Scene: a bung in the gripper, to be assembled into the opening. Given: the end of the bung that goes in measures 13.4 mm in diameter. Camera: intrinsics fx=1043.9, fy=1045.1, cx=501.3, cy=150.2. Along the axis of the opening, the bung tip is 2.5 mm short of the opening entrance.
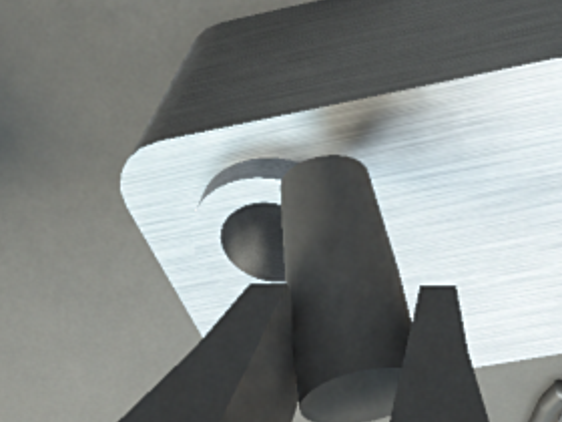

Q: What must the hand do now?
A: Tilt the bung's back end 21.1 degrees left and 13.5 degrees to the near side, pivoting on its tip. Move the bung 4.2 mm left and 14.7 mm to the far side. Then guide it straight in.
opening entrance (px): (272, 243)
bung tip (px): (325, 181)
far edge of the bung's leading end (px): (313, 207)
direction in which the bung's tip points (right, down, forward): [-0.24, -0.79, 0.56]
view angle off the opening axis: 42.2 degrees
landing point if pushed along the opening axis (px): (328, 170)
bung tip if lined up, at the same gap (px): (268, 255)
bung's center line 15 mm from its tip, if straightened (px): (303, 259)
